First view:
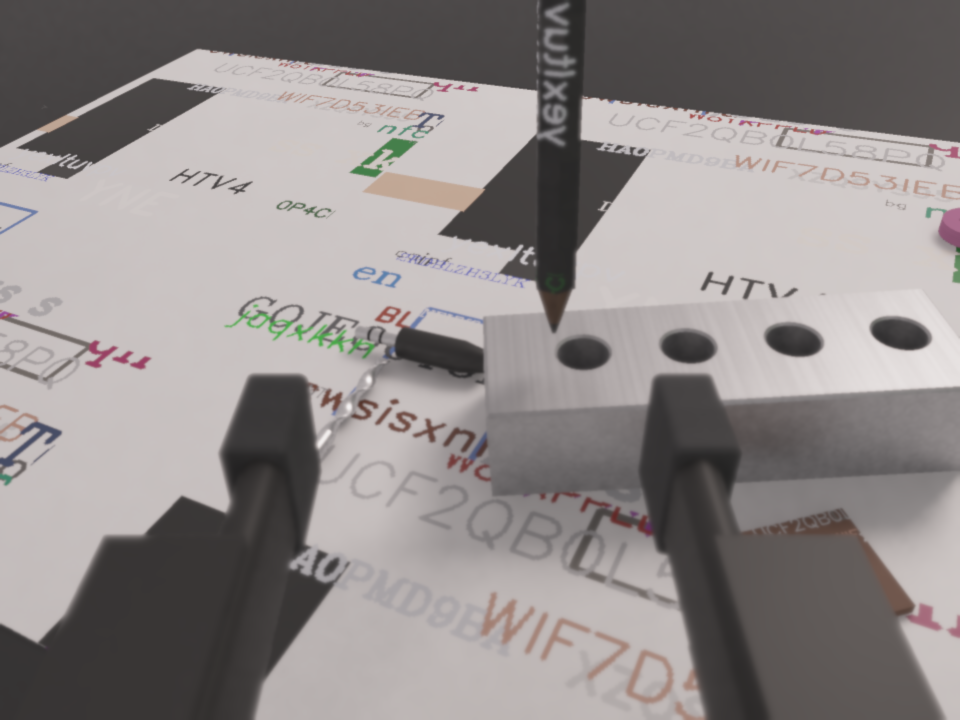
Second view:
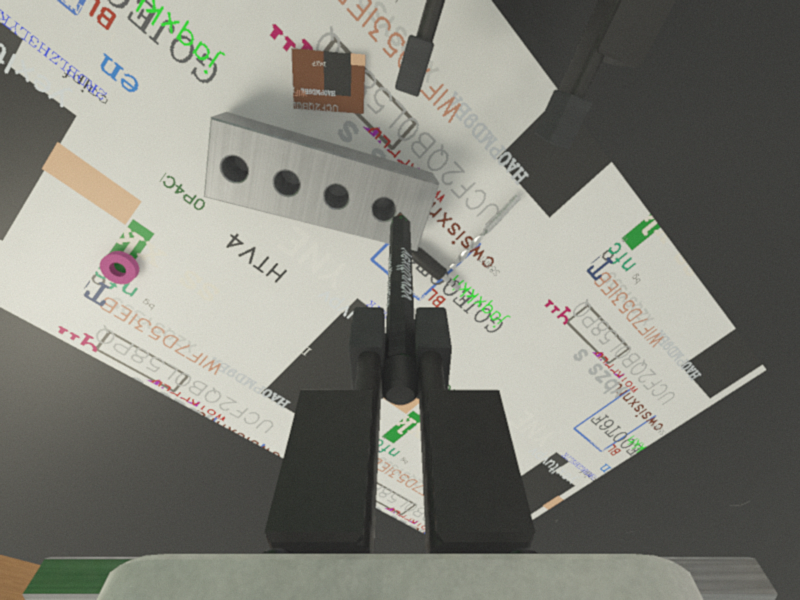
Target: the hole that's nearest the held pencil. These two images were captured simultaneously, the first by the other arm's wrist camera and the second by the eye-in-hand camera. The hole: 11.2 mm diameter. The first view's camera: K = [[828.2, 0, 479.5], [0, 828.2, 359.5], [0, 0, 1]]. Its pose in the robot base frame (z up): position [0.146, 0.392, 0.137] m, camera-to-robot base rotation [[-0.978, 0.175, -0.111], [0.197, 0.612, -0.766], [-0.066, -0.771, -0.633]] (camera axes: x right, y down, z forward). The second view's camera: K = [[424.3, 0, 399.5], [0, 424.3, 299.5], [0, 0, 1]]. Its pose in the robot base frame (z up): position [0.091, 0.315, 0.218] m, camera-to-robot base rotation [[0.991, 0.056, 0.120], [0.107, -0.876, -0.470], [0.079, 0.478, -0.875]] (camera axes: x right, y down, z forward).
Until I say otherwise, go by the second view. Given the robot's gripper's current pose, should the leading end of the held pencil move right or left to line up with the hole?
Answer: Left
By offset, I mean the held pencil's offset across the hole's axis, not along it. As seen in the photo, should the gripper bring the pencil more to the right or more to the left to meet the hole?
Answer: It should bring it more to the left.
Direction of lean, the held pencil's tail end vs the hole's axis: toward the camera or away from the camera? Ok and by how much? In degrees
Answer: Away, 6°
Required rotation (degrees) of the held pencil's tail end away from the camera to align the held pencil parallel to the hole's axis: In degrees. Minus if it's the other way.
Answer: -6
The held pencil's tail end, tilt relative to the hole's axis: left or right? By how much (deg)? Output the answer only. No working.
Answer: Left, 6°
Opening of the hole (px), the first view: (583, 351)
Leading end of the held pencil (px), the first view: (553, 332)
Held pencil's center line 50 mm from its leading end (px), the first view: (559, 85)
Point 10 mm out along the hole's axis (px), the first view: (583, 314)
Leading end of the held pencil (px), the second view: (400, 212)
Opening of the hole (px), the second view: (384, 209)
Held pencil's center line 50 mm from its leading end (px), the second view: (400, 271)
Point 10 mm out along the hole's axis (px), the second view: (385, 216)
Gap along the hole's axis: 8 mm
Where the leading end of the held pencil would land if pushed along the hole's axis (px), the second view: (398, 208)
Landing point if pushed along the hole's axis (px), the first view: (554, 361)
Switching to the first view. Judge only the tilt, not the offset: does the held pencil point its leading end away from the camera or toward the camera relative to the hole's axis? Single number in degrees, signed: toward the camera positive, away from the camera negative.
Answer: 8
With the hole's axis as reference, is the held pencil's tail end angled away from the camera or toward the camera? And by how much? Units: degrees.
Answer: Away, 8°
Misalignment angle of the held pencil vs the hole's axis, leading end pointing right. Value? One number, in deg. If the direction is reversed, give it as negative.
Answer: -2
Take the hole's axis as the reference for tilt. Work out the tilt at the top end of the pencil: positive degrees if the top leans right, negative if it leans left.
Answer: +2°
